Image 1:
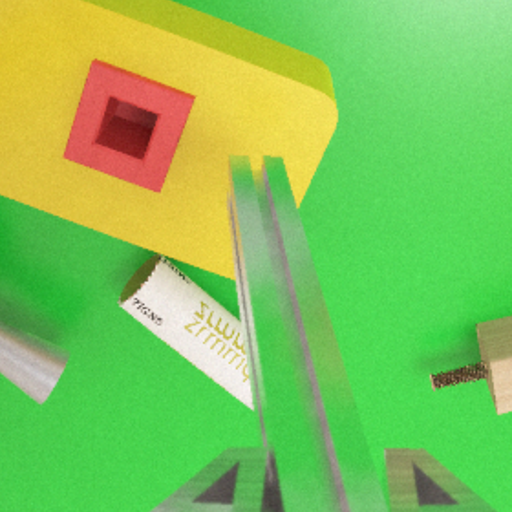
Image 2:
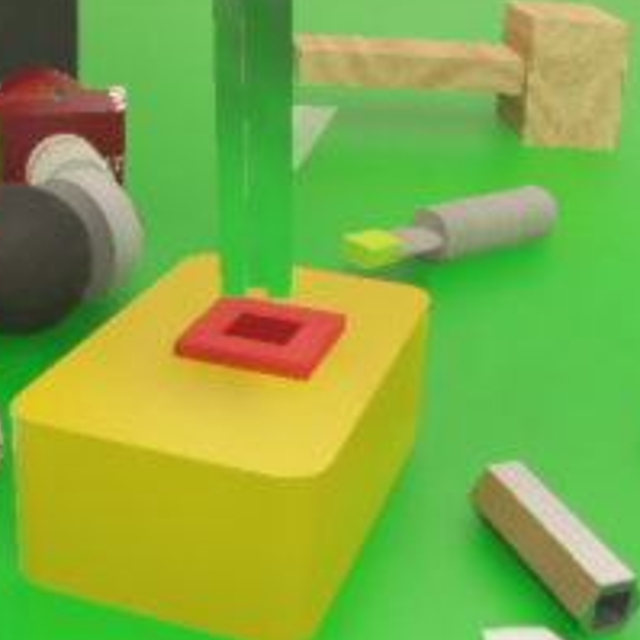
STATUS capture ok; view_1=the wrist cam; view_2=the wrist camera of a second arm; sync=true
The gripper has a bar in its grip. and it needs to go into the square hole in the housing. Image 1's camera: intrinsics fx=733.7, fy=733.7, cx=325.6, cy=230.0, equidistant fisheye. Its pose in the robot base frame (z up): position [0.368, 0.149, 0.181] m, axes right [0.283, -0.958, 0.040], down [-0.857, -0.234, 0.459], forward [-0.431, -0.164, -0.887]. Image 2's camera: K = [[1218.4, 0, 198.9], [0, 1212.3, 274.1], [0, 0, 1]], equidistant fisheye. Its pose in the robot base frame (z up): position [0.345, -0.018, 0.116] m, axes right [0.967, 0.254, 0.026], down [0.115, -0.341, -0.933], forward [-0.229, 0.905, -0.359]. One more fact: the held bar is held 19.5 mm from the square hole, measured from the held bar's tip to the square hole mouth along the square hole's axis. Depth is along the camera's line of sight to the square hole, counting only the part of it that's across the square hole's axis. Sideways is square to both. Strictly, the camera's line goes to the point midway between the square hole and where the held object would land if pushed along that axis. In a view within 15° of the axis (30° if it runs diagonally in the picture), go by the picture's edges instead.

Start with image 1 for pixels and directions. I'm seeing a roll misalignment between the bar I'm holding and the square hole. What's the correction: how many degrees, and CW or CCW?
17° CW
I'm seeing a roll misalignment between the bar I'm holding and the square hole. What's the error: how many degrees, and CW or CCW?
17° CCW
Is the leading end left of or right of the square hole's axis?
right
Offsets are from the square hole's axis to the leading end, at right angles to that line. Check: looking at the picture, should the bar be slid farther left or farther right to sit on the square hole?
Farther left
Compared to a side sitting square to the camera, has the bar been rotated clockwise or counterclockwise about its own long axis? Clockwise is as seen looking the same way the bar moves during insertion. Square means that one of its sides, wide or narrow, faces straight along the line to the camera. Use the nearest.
clockwise
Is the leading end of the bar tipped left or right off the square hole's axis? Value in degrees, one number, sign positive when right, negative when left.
-8
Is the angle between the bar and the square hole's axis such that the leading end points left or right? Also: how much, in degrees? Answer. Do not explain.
left, 8°
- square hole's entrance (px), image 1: (125, 129)
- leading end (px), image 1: (253, 179)
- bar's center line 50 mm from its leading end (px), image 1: (288, 348)
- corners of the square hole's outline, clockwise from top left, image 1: (108, 97), (158, 115), (142, 161), (94, 144)
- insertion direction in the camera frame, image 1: [-0.04, -0.46, 0.89]
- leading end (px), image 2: (257, 280)
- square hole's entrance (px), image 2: (262, 326)
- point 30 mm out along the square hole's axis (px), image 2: (270, 157)
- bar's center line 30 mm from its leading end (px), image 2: (255, 83)
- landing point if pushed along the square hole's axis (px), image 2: (251, 401)
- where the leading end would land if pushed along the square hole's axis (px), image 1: (258, 143)
